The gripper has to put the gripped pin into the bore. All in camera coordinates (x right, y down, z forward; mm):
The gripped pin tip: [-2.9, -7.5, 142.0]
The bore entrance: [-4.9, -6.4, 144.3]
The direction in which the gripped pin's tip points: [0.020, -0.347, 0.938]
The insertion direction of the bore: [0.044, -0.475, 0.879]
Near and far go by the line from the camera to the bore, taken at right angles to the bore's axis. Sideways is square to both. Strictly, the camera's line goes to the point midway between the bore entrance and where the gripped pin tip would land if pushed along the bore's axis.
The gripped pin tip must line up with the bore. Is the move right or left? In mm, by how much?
1.8 mm left
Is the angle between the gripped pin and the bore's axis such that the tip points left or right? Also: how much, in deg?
0°
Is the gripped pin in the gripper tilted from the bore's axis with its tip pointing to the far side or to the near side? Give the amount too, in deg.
8° to the far side
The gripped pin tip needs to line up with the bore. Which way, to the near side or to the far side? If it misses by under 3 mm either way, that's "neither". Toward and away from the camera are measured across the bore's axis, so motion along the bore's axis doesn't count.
neither
